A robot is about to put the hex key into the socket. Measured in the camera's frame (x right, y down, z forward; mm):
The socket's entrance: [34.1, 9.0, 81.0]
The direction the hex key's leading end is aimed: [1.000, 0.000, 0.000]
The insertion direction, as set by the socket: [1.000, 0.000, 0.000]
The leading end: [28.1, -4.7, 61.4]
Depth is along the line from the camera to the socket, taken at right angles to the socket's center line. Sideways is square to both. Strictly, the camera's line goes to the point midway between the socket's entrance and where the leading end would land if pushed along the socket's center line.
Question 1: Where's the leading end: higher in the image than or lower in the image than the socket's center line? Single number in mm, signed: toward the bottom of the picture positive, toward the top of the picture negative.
-13.1

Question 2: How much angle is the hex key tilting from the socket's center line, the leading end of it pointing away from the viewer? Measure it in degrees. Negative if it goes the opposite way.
0

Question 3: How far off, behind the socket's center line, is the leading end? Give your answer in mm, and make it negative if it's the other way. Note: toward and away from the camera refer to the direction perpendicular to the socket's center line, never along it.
-20.0
